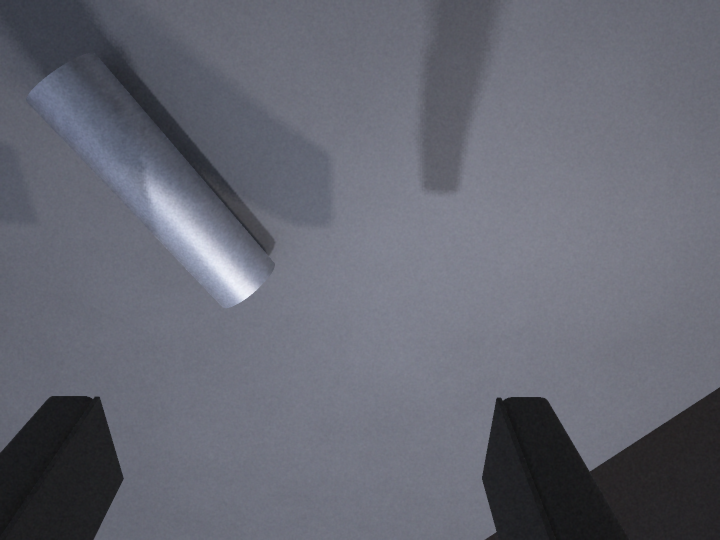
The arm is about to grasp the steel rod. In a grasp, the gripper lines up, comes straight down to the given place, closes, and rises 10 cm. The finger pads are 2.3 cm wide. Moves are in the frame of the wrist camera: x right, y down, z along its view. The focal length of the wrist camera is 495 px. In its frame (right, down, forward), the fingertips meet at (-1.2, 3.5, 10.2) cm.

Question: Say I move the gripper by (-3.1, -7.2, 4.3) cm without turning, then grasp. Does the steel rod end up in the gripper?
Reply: No.
